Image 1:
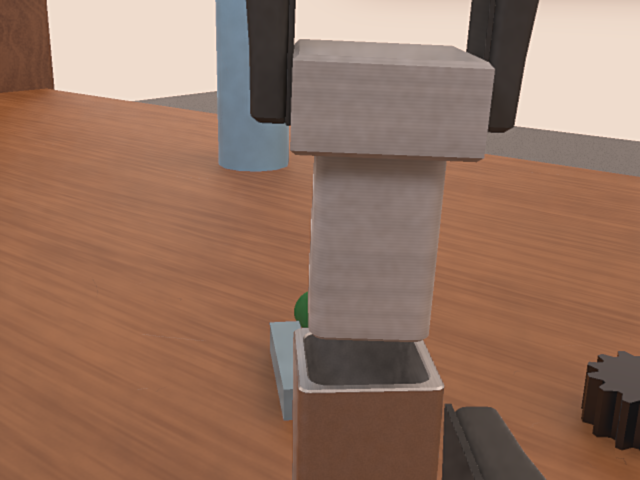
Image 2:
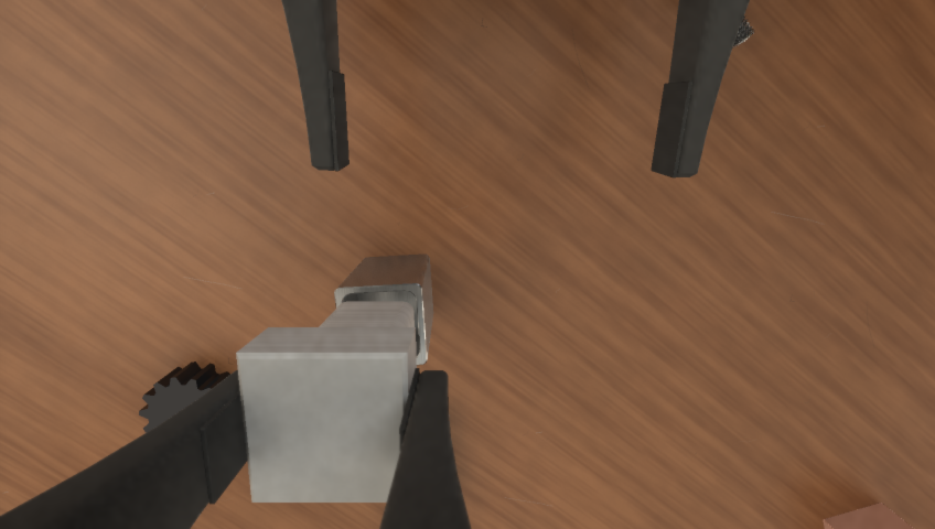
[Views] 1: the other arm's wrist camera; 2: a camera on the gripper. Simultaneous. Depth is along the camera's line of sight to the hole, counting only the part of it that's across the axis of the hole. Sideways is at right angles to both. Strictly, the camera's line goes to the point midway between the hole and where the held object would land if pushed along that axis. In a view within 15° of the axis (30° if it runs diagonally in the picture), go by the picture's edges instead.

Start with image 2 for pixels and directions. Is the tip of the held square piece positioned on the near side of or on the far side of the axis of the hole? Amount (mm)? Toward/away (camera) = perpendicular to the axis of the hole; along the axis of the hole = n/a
0 mm
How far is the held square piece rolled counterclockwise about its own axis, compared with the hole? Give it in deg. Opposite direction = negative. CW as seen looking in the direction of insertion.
-3
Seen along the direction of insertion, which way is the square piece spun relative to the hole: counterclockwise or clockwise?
It's spun clockwise.
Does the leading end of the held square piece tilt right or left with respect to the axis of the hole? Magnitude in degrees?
right, 2°
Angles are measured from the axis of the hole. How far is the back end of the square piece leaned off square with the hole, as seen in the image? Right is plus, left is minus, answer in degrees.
-2°
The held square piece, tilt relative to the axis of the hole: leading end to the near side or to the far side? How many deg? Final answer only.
far side, 1°
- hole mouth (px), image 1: [363, 355]
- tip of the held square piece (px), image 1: [365, 316]
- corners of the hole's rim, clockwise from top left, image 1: [303, 331], [409, 330], [432, 382], [310, 384]
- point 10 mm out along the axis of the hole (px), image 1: [365, 313]
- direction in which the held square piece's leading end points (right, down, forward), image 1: [-0.05, 0.94, 0.33]
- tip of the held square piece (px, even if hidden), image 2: [377, 337]
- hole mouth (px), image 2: [381, 327]
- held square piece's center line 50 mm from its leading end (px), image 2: [333, 417]
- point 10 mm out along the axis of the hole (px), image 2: [376, 338]
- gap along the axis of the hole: 9 mm
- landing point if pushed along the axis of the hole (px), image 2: [381, 326]
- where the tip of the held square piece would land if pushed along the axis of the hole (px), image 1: [363, 355]
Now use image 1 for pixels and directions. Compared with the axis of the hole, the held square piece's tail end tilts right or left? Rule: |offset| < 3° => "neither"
neither
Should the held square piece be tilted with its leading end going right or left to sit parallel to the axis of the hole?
right
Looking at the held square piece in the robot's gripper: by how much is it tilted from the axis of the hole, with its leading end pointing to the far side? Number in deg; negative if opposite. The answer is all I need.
1
